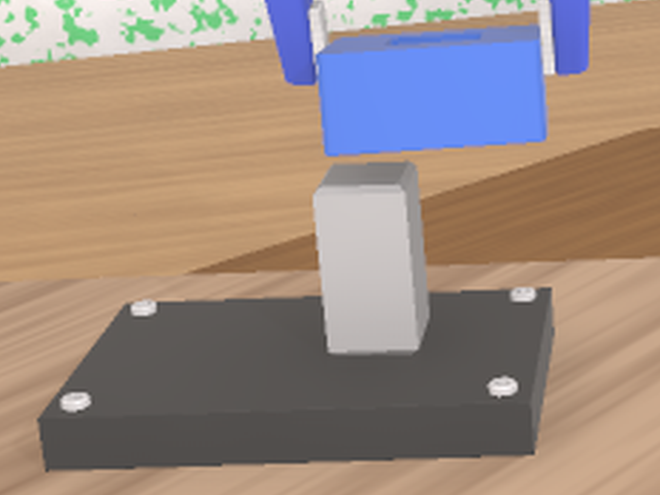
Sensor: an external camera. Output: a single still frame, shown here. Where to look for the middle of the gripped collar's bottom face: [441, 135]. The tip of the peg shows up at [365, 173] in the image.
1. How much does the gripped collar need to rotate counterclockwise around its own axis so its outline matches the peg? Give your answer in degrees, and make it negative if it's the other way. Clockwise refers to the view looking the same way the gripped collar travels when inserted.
-4.1
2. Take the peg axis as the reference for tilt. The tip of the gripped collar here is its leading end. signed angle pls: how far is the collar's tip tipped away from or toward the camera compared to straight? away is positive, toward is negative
-8.5°
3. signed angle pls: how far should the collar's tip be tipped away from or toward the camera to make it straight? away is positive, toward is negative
+8.5°
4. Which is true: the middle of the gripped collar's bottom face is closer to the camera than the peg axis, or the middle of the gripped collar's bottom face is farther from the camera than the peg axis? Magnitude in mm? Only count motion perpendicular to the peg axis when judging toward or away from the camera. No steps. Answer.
farther, 3.7 mm
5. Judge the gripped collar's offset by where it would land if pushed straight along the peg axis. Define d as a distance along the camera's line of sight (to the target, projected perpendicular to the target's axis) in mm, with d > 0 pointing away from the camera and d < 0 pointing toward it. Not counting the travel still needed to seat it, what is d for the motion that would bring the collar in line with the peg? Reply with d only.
-3.7
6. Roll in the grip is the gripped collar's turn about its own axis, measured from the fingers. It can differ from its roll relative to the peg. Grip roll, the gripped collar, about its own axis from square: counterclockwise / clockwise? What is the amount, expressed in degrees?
counterclockwise, 4.0°
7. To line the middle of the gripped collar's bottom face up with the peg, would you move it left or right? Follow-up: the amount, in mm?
left, 15.2 mm
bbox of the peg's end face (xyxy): [319, 161, 409, 187]
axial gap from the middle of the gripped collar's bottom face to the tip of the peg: 5.4 mm
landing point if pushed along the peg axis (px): [443, 161]
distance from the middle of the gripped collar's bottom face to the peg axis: 15.6 mm
